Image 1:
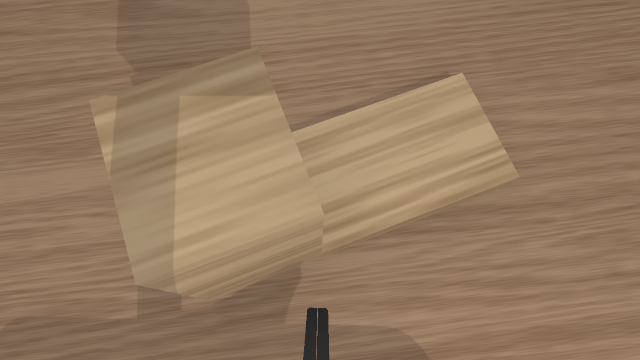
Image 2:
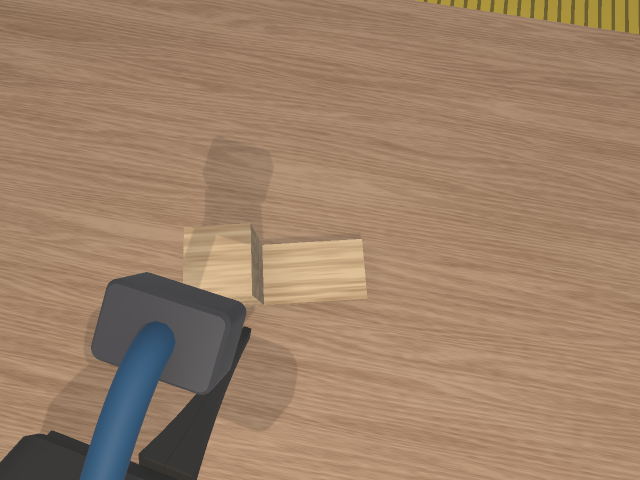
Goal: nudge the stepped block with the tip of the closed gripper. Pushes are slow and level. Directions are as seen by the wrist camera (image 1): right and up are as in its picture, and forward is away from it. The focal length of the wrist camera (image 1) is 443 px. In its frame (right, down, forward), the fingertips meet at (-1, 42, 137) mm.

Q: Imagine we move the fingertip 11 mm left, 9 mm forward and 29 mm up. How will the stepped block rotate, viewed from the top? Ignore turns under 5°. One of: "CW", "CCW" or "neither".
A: neither
